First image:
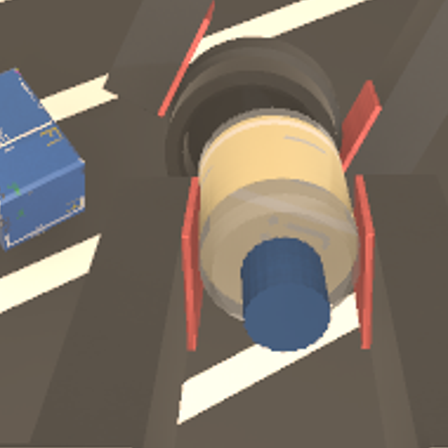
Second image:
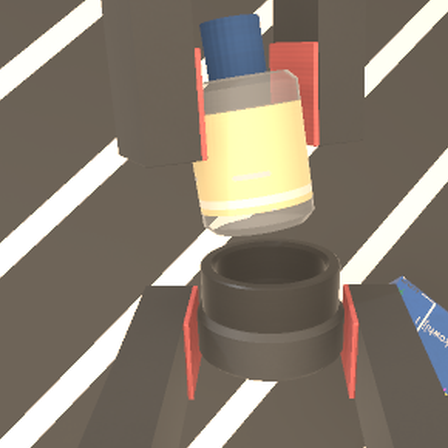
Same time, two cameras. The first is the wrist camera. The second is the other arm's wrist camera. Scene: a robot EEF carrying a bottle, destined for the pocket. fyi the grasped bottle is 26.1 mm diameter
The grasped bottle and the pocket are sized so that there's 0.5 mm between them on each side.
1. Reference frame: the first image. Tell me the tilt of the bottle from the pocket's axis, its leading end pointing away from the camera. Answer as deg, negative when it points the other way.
-10
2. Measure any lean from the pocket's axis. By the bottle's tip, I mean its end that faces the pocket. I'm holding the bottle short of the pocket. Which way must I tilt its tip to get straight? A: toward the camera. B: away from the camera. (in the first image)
B
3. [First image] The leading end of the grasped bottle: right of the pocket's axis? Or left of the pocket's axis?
right
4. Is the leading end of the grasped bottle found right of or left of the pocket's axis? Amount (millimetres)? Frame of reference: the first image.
3.4 mm right
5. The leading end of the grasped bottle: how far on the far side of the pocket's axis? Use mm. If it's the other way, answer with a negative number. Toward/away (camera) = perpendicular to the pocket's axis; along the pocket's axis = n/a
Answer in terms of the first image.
-1.9
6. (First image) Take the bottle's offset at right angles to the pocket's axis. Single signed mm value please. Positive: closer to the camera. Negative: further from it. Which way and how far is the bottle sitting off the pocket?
1.9
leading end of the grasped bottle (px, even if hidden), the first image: (269, 166)
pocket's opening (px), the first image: (251, 156)
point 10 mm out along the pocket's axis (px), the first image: (250, 173)
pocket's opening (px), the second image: (270, 261)
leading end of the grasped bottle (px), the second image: (260, 224)
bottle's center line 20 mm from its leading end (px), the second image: (247, 138)
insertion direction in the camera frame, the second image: [0.02, 0.91, 0.40]
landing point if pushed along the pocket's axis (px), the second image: (260, 265)
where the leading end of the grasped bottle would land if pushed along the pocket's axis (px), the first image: (269, 147)
